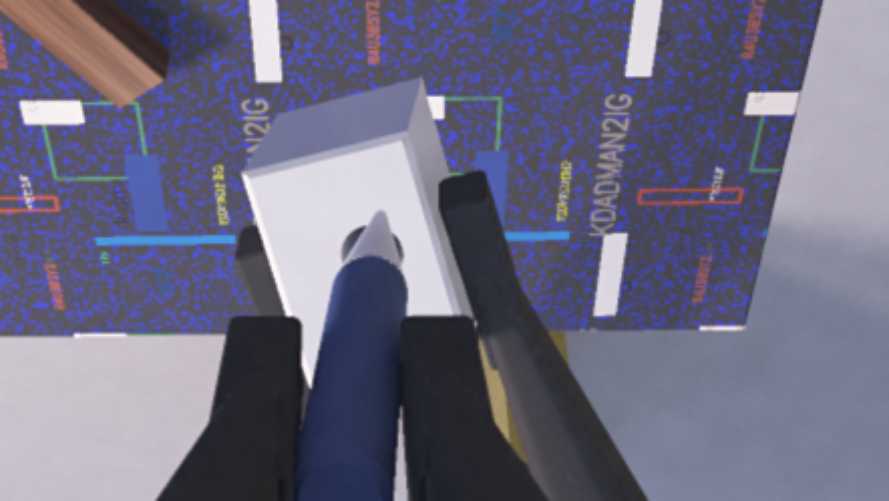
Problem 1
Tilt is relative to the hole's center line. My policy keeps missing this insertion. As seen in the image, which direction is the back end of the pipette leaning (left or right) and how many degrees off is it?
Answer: Right, 2 degrees

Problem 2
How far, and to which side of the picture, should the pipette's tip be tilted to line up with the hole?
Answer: 2° to the right

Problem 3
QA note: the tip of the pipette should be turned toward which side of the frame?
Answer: Right

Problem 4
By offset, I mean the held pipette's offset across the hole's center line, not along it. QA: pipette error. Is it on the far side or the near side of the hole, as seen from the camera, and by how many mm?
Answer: Near side, 11.7 mm

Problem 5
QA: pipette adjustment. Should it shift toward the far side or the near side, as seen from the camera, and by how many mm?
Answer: Far side, 11.7 mm

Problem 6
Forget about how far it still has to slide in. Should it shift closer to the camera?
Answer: No

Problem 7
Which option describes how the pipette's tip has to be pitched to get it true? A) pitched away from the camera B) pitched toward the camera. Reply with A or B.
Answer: B
